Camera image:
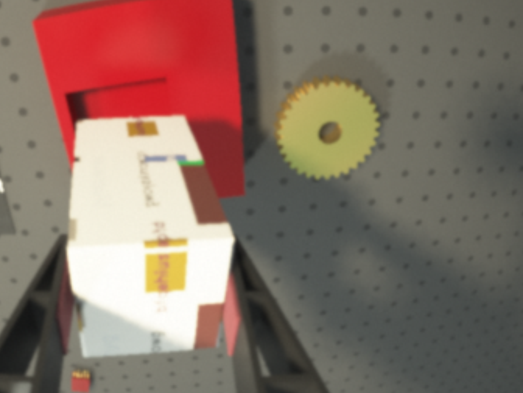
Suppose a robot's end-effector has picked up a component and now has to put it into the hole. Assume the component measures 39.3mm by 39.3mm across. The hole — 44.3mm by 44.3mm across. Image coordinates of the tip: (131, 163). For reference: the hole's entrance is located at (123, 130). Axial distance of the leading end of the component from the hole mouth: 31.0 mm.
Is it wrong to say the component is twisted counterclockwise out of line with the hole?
Yes

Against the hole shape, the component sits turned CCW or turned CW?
CW

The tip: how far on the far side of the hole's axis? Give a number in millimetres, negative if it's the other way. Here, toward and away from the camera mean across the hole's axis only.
-1.0

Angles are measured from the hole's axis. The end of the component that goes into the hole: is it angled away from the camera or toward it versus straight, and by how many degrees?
Away from the camera, 3°

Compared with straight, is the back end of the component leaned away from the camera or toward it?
Toward the camera

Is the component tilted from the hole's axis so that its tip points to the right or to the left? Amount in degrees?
5° left

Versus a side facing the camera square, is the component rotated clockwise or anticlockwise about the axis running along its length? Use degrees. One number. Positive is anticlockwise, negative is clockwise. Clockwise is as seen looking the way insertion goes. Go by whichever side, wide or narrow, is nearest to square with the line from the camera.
-6
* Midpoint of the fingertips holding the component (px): (147, 253)
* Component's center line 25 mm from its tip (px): (136, 197)
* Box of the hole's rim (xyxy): [64, 77, 179, 178]
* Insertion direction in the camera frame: [0.00, -0.64, 0.77]
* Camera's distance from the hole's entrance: 21.5 cm
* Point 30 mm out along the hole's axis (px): (120, 163)
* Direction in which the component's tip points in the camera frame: [-0.09, -0.61, 0.79]
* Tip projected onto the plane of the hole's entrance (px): (133, 129)
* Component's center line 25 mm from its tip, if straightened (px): (129, 199)
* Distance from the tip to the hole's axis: 4.5 mm
